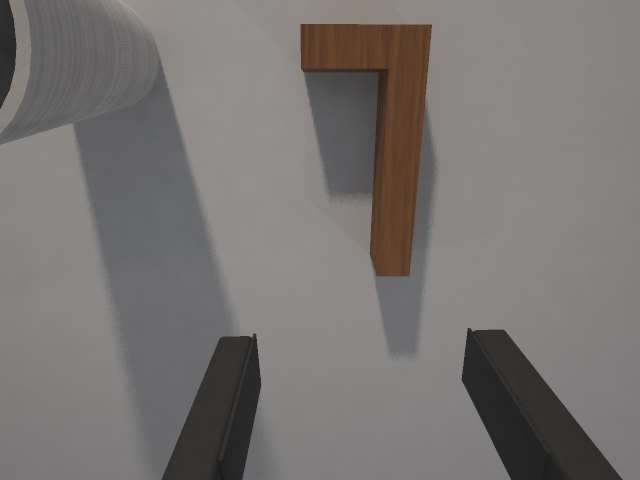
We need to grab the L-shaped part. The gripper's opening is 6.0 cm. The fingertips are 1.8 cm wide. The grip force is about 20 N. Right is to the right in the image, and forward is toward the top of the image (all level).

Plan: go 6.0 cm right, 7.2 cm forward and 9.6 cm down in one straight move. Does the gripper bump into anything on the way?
Yes
